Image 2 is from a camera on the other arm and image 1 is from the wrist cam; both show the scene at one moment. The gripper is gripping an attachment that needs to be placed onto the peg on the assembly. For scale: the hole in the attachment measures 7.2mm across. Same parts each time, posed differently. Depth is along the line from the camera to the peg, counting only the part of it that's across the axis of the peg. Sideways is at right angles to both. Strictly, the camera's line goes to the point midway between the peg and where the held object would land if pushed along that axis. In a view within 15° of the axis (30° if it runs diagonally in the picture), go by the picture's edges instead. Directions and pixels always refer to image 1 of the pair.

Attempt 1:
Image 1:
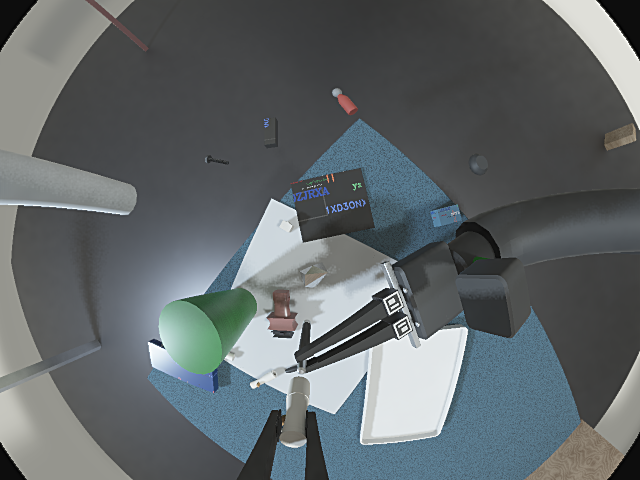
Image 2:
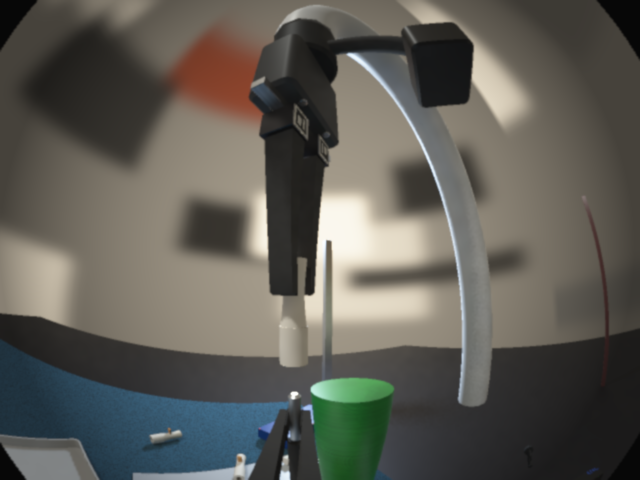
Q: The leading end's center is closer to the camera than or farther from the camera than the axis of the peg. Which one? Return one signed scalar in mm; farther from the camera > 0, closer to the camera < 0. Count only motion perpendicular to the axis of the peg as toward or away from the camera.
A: 0

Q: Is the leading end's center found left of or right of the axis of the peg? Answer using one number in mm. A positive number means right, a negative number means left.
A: 0

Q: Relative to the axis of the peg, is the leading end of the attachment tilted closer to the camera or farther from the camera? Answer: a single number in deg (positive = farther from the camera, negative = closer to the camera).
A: 0

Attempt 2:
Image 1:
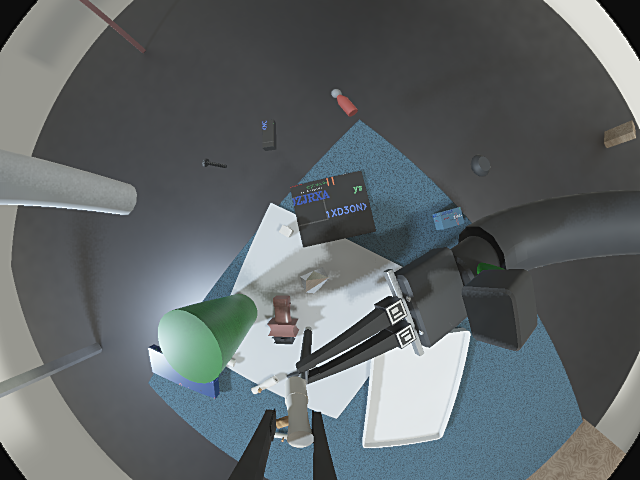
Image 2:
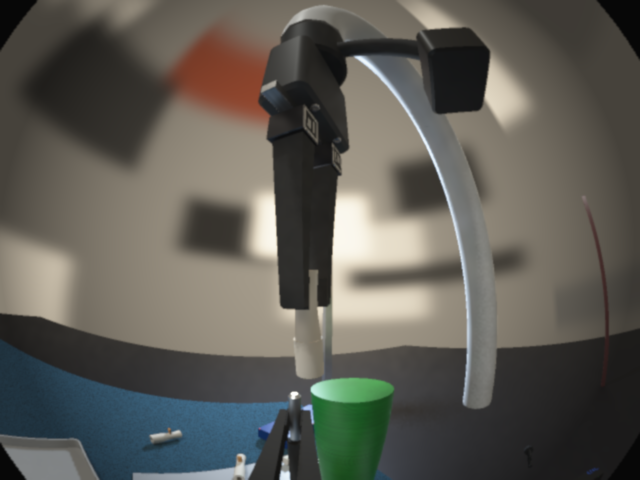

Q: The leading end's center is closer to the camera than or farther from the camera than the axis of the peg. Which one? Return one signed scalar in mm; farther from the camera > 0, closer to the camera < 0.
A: -6

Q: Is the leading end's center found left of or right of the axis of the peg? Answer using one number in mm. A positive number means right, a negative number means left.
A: -5

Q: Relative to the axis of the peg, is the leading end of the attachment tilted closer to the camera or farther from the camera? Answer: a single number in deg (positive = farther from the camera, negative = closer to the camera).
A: 1

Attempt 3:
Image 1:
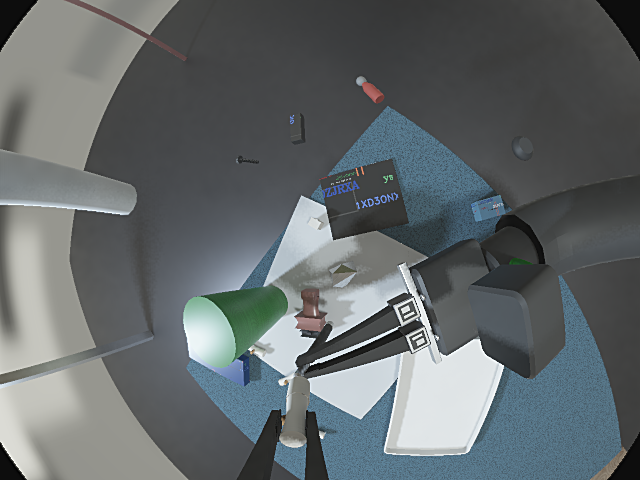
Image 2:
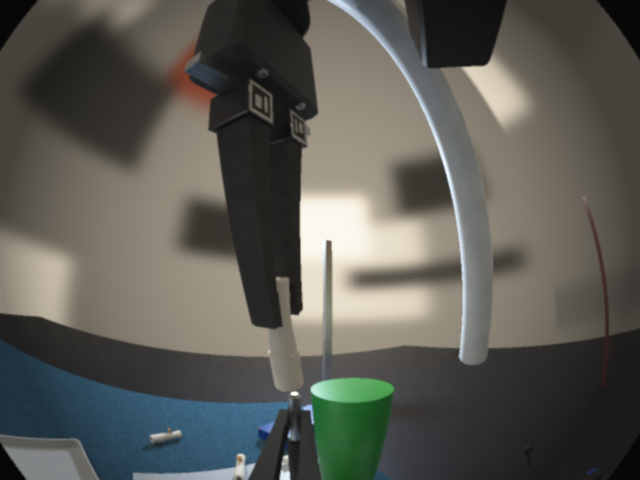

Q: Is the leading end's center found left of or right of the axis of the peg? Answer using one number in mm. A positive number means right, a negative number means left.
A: 4

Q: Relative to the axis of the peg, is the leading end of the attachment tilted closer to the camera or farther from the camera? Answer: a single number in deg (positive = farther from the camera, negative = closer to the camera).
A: 8
